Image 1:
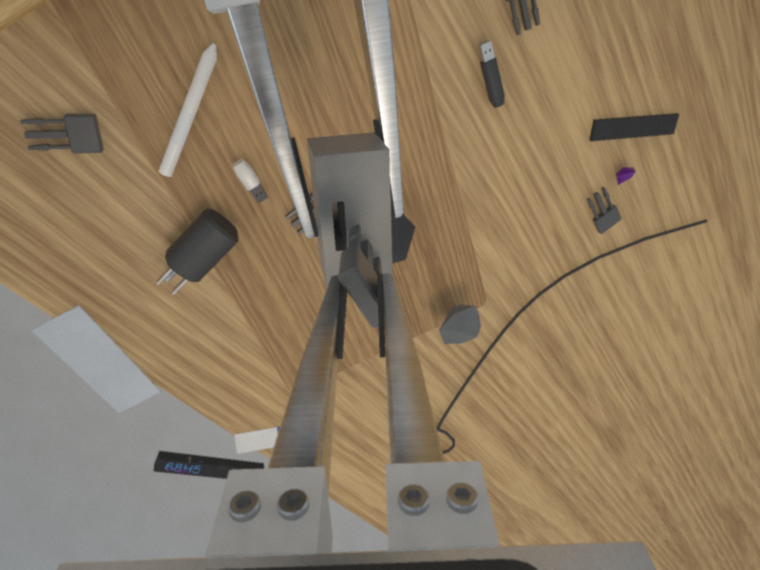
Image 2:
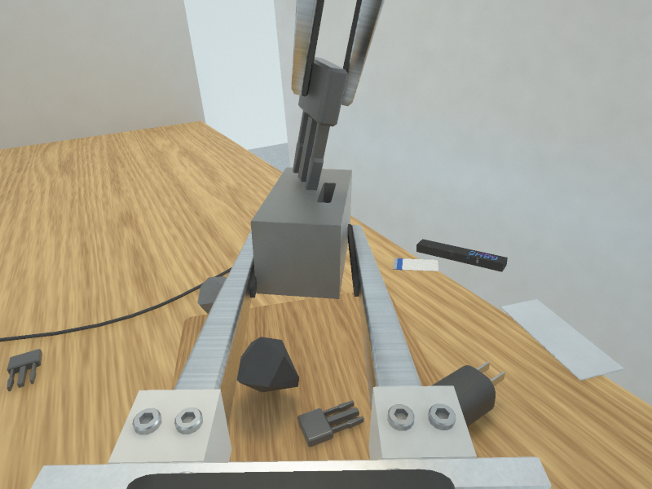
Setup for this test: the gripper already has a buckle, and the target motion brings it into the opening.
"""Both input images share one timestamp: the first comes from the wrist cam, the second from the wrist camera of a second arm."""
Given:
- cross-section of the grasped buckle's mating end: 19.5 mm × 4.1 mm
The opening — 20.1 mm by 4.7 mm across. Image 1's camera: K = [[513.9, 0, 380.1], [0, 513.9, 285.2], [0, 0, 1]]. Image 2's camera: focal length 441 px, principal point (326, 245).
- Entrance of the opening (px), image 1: (339, 226)
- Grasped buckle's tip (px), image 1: (365, 244)
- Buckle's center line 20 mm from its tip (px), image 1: (365, 269)
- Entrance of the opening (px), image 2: (327, 192)
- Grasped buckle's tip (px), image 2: (304, 180)
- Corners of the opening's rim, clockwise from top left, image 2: (323, 182), (336, 183), (330, 202), (316, 202)
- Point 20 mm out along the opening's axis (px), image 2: (327, 134)
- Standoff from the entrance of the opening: 1.3 mm
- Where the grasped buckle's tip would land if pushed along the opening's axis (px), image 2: (304, 183)
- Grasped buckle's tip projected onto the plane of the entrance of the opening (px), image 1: (365, 243)
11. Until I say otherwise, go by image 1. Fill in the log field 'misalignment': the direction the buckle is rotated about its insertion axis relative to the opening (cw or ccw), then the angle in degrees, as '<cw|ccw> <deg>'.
ccw 27
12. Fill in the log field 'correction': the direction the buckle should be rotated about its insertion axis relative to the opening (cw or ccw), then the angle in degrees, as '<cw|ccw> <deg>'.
cw 27
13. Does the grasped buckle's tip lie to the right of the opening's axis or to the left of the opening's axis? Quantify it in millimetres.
Right, 6.5 mm
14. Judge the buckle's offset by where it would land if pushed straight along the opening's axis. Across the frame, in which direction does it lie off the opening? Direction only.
right
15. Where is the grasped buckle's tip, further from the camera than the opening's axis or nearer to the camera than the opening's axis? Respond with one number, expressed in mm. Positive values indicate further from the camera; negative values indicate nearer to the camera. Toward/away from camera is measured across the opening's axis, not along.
10.4
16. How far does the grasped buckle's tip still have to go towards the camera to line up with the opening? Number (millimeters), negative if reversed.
10.4
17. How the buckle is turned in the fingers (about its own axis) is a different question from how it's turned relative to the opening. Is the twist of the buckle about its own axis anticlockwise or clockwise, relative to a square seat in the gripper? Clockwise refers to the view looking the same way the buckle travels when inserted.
Anticlockwise
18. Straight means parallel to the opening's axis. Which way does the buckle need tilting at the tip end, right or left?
Left
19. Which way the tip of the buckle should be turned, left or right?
It should be turned to the left.
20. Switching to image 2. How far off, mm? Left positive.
8.1 mm
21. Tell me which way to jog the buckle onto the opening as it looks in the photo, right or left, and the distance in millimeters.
Right, 8.1 millimeters
